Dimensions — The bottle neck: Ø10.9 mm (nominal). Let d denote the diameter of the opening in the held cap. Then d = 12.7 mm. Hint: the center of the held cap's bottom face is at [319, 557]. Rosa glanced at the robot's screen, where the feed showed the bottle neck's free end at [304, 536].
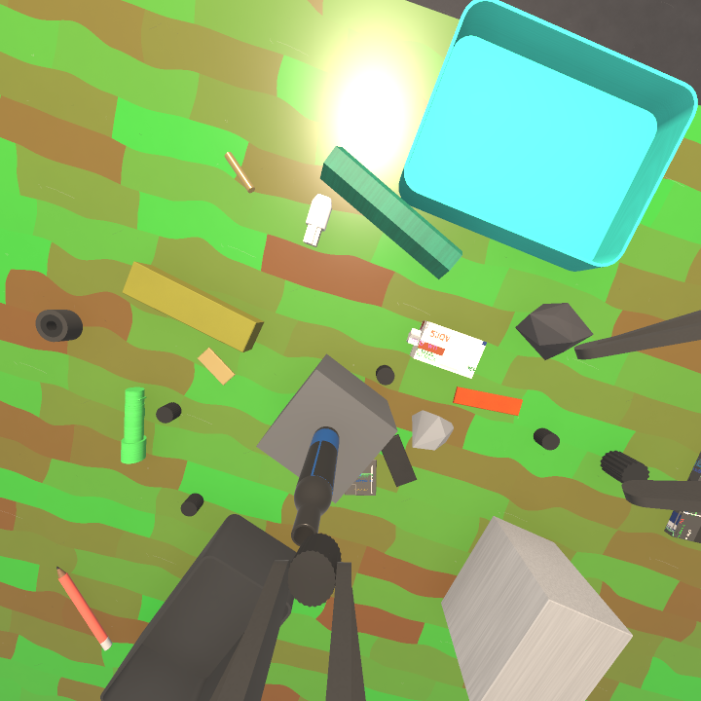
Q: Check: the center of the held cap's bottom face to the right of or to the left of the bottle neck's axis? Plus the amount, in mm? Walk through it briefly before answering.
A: Leading end at [319, 557], bottle neck at [304, 536]
Gap along the axis ≈ 10.7 mm
Pushed straight on, it lands at [323, 534]
Its miss has a component of 18.4 px to the right
Scale that way ≈ 2.42 px/mm
Offset = 18.4 / 2.42 = 7.6 mm
Answer: Right, 7.6 mm

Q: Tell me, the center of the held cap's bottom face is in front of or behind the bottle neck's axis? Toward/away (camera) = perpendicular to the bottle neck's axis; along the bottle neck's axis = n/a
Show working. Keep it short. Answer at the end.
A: Leading end at [319, 557], bottle neck at [304, 536]
Gap along the axis ≈ 10.7 mm
Pushed straight on, it lands at [323, 534]
Its miss has a component of 5.2 px toward the viewer
Scale that way ≈ 2.16 px/mm
Offset = 5.2 / 2.16 = 2.4 mm
Answer: In front

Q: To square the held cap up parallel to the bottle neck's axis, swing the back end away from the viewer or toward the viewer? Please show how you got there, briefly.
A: If it were straight, the held cap would be seen about 45° from end-on
It's seen about 28° from end-on
Its back end leans 45 - 28 = 17° toward the viewer, so its leading end points away from the viewer
Answer: Away

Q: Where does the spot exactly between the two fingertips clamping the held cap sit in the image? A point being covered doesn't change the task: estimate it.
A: [314, 570]

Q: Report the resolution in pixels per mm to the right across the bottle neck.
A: 2.4

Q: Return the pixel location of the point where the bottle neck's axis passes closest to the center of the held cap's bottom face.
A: [298, 558]
